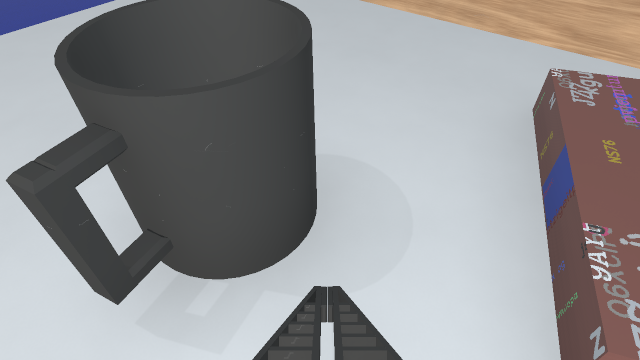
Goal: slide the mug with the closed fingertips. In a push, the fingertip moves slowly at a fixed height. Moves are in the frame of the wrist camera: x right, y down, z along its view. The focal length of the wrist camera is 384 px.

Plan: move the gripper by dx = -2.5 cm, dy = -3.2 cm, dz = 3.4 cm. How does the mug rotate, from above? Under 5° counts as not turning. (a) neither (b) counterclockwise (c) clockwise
b

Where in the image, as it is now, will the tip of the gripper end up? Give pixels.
[271, 201]

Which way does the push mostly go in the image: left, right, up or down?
up

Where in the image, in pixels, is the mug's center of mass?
[210, 156]

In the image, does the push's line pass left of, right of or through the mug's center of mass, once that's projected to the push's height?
Right of it
